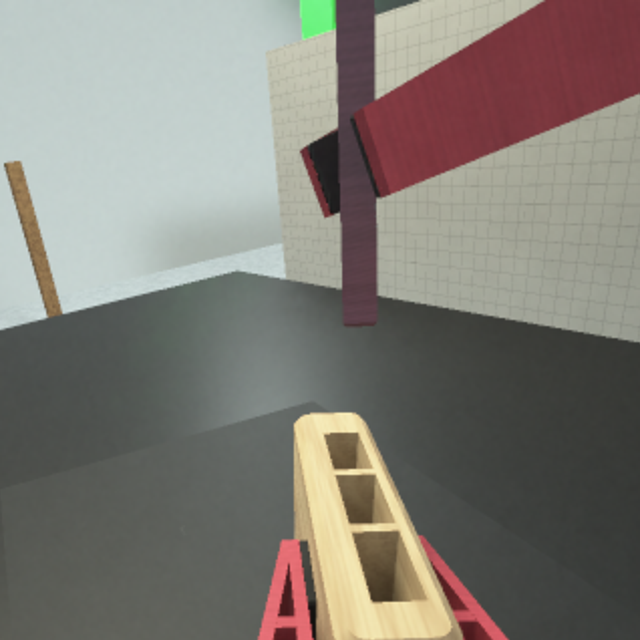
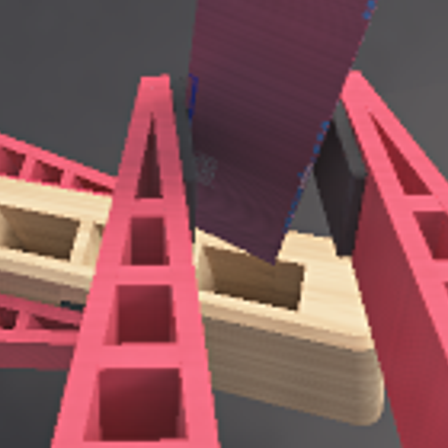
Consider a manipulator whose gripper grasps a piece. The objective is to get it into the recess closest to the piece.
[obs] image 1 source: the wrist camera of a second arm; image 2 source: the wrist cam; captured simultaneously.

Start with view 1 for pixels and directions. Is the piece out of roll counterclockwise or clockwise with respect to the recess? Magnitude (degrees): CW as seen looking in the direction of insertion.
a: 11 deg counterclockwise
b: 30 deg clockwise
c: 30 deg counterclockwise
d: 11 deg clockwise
d
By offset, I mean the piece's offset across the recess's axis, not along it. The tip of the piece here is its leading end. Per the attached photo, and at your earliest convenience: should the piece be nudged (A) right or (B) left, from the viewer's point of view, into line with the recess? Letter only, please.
B
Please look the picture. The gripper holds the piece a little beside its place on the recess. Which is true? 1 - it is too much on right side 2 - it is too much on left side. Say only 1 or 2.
1
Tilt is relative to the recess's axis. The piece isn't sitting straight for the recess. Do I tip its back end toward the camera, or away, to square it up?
Toward
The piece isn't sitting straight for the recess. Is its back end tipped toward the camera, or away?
Away
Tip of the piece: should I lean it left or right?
Left.
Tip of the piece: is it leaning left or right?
Right.
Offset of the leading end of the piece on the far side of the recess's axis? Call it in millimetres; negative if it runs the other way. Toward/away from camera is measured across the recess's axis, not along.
0
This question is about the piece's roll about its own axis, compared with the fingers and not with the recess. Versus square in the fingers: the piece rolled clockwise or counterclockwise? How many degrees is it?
28 deg clockwise
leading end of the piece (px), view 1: (361, 324)
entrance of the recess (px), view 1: (346, 449)
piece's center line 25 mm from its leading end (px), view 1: (359, 201)
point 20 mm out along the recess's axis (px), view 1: (350, 371)
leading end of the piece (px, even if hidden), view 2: (229, 223)
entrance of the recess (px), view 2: (248, 276)
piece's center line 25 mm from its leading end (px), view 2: (245, 158)
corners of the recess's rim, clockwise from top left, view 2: (201, 244), (305, 265), (298, 312), (191, 288)
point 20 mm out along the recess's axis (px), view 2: (237, 236)
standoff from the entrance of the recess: 31 mm
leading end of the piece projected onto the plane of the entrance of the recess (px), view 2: (247, 287)
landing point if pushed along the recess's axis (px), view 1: (354, 449)
